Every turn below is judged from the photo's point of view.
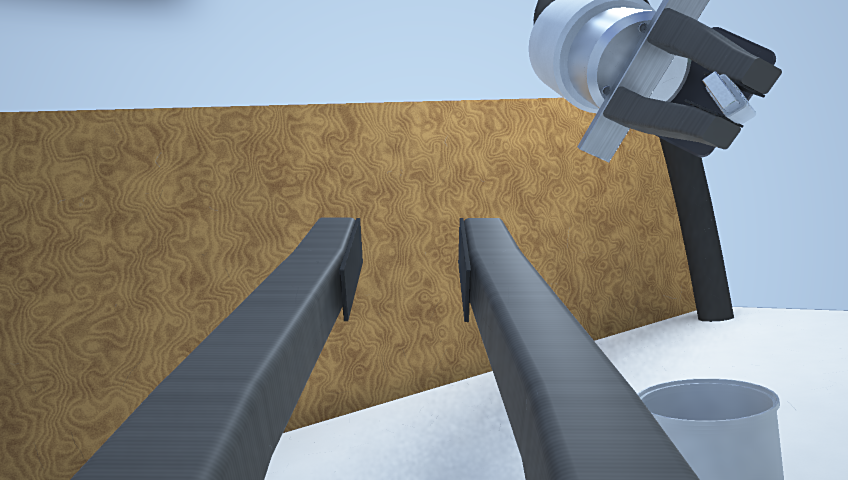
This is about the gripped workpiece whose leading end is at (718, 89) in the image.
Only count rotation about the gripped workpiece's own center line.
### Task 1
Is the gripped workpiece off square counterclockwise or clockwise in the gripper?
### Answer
Clockwise
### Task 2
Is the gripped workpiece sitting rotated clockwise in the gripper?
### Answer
Yes
